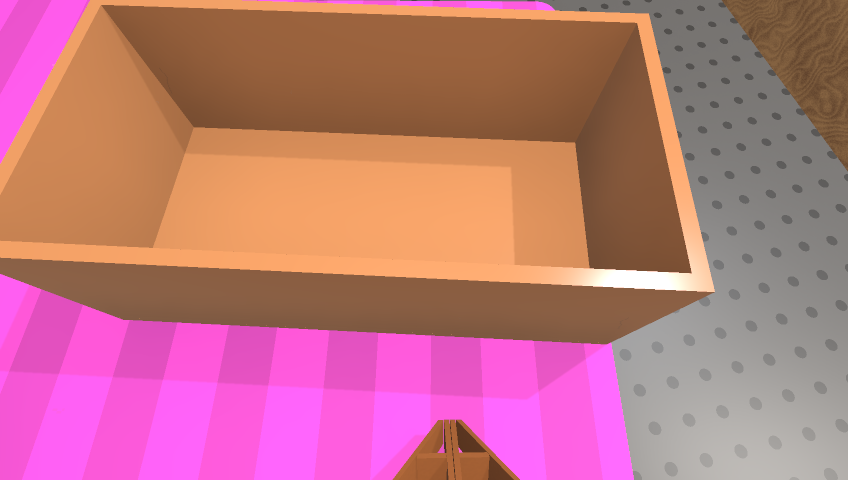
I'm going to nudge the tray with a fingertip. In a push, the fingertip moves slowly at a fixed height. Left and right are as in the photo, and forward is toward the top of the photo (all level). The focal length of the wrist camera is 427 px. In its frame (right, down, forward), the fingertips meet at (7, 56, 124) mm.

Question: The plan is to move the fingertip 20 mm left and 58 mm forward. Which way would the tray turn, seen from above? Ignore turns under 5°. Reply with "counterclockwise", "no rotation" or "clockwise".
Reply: no rotation
